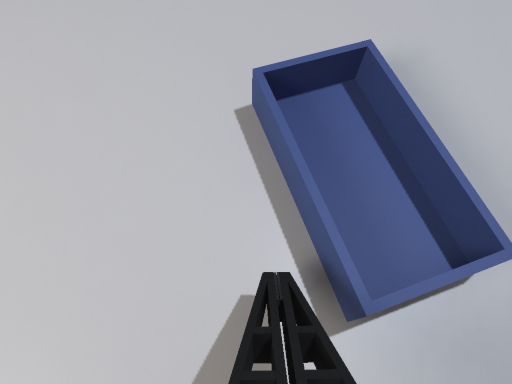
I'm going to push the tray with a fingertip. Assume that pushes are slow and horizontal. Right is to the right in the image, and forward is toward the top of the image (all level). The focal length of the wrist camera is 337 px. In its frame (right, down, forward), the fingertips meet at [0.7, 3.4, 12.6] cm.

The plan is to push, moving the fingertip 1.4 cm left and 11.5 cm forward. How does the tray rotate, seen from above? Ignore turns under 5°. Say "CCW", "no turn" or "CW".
no turn

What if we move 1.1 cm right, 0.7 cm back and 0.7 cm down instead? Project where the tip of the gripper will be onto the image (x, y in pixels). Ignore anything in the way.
[303, 303]
